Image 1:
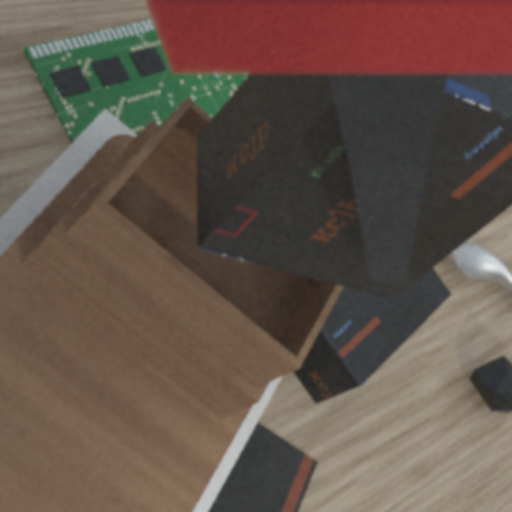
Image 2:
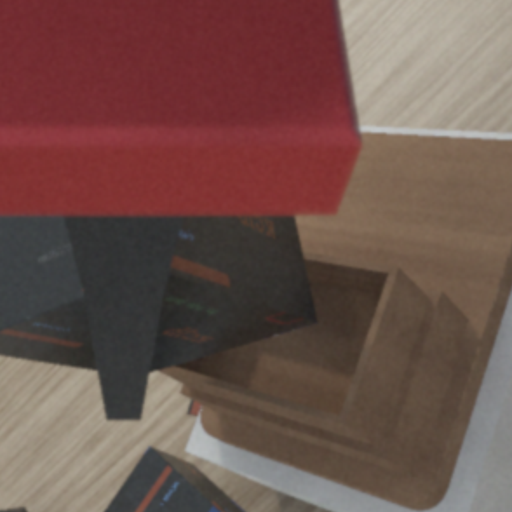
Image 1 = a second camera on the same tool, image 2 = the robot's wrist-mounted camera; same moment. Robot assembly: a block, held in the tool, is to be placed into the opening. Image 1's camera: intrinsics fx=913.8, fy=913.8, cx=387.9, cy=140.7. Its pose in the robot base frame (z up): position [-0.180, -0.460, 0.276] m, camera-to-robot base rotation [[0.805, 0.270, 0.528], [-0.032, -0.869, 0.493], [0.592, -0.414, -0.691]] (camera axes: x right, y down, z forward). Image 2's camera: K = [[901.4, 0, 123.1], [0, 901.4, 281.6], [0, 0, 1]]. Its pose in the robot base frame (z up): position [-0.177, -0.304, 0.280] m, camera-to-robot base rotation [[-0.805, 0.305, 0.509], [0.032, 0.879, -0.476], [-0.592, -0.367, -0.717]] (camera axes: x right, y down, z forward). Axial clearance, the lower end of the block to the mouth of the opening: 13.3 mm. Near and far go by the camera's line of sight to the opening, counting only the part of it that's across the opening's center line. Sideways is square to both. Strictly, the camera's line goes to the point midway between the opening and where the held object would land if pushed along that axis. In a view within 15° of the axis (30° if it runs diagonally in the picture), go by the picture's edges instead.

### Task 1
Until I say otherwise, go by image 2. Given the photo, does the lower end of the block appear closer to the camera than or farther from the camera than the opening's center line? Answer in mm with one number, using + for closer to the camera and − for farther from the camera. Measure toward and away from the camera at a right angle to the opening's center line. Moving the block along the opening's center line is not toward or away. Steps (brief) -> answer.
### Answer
Image 2: leading end at (211, 292), opening at (264, 320)
Image 1: leading end at (295, 220), opening at (242, 228)
Let g be the gap along the axis, d the offset away from image 2's camera, and s the offset downward in image 2
s ≈ 1.6 mm
In image 2 it looks 11.6 mm out along the axis: 0.58 g + 0.81 d - 0.01 s = 11.6
In image 1 it looks 4.8 mm across the axis (down is positive): 1.0 d + 0.03 s = 4.8
Solving: g = 13.4 mm, d = 4.8 mm
Answer: -4.8
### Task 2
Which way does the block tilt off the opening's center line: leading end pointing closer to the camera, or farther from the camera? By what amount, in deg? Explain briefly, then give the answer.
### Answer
Leading end at (211, 292)
50 mm back along its center line: (45, 239)
If it were straight, that would be at (48, 181)
The difference has a component of 25.5 px closer to the camera
At about 4.03 px/mm, that's 25.5 / 4.03 = 6.3 mm
Its tail end leans asin(6.3 / 50) = 7° that way, so its leading end points farther from the camera
Answer: Farther, 7 degrees
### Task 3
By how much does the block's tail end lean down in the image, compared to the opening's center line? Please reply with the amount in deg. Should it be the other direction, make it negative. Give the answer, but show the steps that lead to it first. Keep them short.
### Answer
Leading end at (211, 292)
50 mm back along its center line: (45, 239)
If it were straight, that would be at (48, 181)
The difference has a component of 49.1 px down in the image
At about 6.32 px/mm, that's 49.1 / 6.32 = 7.8 mm
Its tail end leans asin(7.8 / 50) = 9° that way, so its leading end points up in the image
Answer: 9
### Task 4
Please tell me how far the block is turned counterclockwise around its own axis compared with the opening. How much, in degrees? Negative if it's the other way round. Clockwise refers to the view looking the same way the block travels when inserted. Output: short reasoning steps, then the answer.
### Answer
Across its leading end, its midline runs from (201, 236) to (221, 352)
Matched to the opening, that would run from (226, 233) to (195, 352)
So it's rolled about 28° counterclockwise
Answer: 28
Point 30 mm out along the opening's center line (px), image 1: (324, 169)
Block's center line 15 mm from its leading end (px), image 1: (340, 177)
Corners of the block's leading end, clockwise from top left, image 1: (195, 138), (375, 197), (391, 300), (196, 249)
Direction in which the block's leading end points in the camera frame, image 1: [-0.60, 0.57, 0.56]
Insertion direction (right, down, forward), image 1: [-0.59, 0.41, 0.69]
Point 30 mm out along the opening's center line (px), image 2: (185, 264)
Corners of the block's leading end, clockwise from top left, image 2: (120, 267), (292, 201), (318, 323), (136, 377)
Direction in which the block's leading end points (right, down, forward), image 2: [0.60, 0.18, 0.78]
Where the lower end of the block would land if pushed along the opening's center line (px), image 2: (244, 315)
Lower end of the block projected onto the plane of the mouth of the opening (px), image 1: (260, 244)
